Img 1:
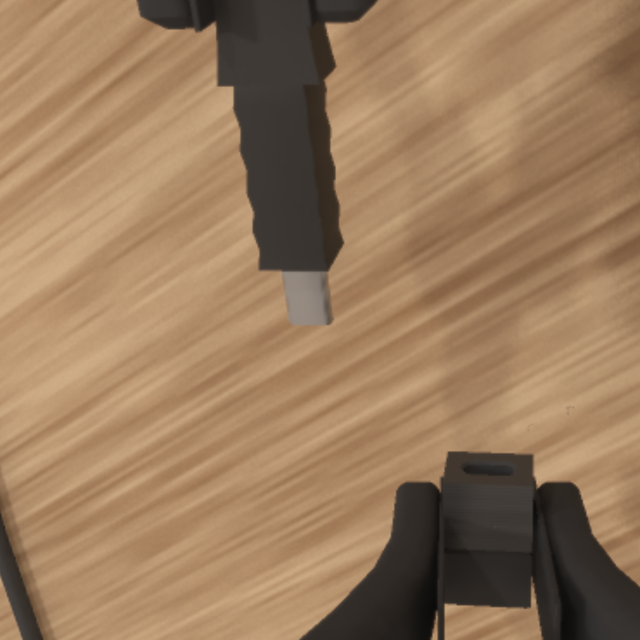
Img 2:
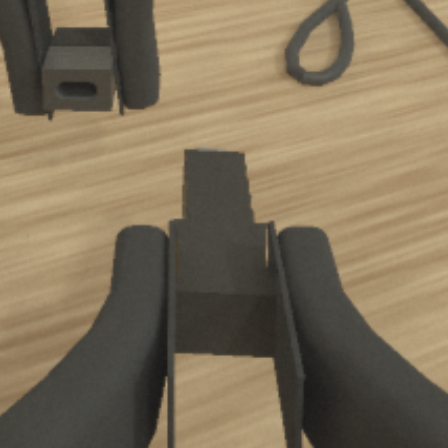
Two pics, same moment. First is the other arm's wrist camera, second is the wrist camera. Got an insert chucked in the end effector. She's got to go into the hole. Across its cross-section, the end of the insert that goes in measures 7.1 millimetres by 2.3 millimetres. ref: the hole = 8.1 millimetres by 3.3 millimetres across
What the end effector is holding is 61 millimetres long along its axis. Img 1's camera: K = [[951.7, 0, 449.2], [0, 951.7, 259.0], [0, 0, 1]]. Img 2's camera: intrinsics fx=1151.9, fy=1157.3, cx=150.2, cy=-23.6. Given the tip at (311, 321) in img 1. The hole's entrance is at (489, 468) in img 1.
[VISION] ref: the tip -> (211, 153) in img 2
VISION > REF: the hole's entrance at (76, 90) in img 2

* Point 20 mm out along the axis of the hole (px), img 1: (489, 354)
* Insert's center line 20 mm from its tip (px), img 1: (295, 202)
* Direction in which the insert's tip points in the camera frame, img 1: [0.05, 0.90, 0.44]
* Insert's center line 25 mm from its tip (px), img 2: (215, 210)
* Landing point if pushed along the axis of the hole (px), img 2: (211, 97)
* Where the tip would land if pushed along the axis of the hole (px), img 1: (320, 457)
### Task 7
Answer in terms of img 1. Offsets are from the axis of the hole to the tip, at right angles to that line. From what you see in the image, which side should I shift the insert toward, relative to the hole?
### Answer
The right
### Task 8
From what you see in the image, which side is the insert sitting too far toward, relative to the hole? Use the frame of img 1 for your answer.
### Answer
The left
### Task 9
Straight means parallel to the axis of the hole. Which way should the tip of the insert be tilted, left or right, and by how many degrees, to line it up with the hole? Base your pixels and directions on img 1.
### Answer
Left, 3 degrees
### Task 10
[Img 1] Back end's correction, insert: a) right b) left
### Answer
a
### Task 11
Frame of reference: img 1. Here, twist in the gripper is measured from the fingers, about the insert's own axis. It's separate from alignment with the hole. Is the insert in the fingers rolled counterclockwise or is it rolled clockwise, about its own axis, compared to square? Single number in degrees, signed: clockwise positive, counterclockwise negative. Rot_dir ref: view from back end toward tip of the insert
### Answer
+3
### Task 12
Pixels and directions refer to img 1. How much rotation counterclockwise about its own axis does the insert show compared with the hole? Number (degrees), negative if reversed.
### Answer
-3
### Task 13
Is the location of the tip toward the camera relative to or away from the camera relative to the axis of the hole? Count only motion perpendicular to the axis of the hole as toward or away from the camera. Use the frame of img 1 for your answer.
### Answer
Away
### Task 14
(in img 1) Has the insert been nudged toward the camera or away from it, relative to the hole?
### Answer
Away from it
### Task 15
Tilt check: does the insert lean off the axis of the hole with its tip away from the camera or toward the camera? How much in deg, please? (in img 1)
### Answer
6° away
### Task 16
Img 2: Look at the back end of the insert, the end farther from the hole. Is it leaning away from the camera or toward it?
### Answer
Toward it
